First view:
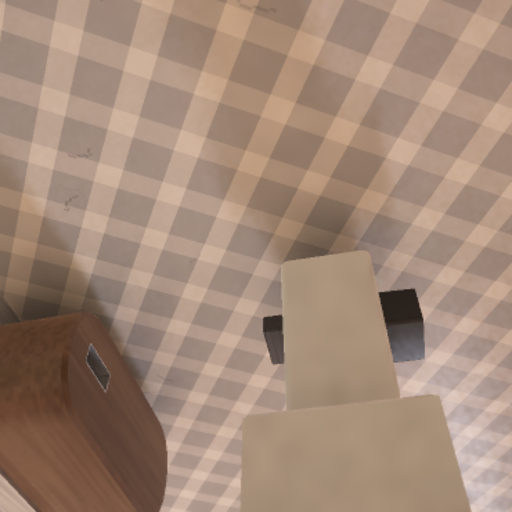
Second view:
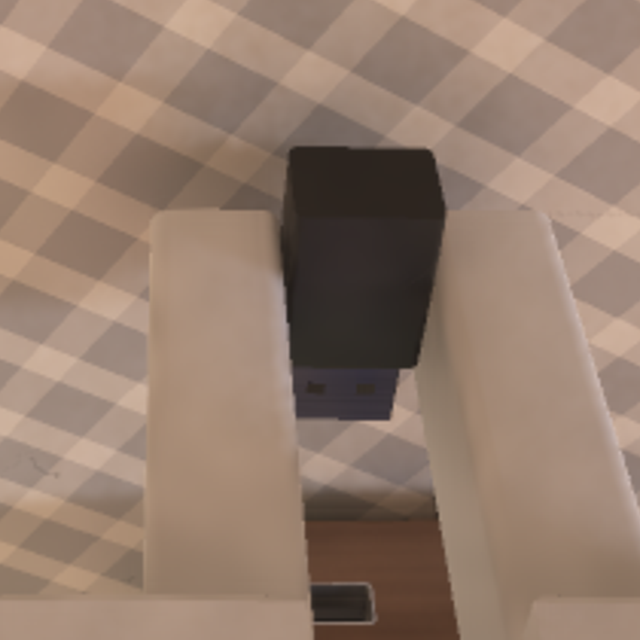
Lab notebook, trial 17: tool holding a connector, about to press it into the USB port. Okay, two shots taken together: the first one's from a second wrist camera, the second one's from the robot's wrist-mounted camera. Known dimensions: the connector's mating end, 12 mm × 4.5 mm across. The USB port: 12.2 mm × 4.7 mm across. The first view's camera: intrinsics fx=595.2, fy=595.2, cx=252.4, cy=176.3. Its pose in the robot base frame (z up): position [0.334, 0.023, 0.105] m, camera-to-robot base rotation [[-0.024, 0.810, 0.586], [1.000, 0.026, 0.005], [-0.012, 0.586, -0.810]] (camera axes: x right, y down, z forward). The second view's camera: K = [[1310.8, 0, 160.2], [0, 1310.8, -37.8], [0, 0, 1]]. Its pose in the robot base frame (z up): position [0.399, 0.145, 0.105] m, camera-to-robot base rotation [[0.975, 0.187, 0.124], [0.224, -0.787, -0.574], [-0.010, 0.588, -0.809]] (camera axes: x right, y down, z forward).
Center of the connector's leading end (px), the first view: (267, 341)
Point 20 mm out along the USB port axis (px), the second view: (330, 516)
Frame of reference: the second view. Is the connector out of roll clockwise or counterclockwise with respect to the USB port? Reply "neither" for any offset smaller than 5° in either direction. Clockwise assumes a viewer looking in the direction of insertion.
neither
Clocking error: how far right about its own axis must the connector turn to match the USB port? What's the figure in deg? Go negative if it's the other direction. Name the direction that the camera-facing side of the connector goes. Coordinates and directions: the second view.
0
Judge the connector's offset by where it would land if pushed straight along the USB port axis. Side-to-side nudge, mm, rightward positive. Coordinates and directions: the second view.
1 mm
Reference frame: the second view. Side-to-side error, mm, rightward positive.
-1 mm
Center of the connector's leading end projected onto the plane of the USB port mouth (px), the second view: (318, 601)
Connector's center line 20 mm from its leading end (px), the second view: (351, 282)
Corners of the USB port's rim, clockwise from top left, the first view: (90, 344), (109, 374), (105, 391), (85, 360)
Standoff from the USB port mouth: 42 mm
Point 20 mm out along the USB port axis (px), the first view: (177, 356)
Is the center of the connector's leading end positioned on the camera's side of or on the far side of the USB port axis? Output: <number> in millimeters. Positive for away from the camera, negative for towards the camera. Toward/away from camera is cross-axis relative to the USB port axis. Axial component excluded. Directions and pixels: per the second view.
0
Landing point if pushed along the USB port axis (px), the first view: (97, 365)
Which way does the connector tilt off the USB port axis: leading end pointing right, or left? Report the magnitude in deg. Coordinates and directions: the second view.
2° left
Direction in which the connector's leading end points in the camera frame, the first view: [-0.98, 0.15, 0.12]
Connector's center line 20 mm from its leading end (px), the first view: (354, 331)
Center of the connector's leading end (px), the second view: (333, 403)
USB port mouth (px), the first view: (98, 368)
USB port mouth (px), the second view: (323, 603)
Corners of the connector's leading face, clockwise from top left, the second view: (278, 385), (385, 386), (391, 421), (280, 420)
